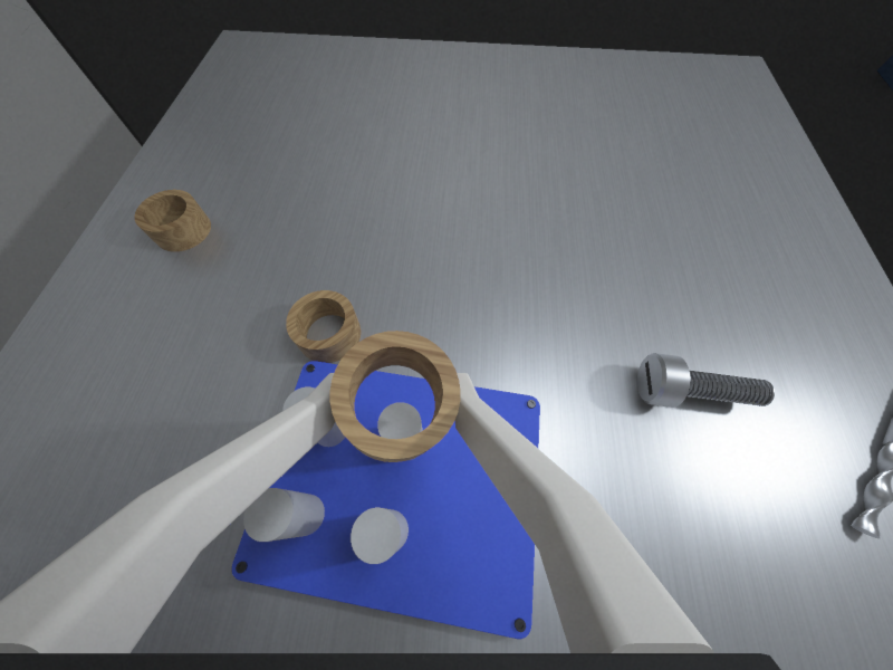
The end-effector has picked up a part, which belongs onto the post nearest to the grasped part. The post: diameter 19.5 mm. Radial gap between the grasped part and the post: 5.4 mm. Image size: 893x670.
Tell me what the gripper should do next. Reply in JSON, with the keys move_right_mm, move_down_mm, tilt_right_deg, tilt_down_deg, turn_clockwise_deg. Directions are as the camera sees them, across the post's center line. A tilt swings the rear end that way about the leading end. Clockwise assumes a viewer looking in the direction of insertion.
{"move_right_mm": -0.7, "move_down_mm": 1.1, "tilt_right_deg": -7, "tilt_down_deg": -5, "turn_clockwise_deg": 0}
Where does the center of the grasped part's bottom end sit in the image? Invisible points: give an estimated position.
(395, 403)
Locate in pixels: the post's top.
(399, 423)
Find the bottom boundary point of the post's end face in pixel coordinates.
(398, 445)
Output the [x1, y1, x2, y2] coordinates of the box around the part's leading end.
[338, 351, 449, 462]
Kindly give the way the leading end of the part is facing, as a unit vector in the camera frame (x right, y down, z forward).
[-0.13, 0.36, 0.92]
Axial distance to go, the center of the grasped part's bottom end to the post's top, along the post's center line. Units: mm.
Unclear from nearly end-on: about 22 to 39 mm. A look from the side would settle it.
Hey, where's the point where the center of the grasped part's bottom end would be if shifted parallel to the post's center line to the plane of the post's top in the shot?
(401, 421)
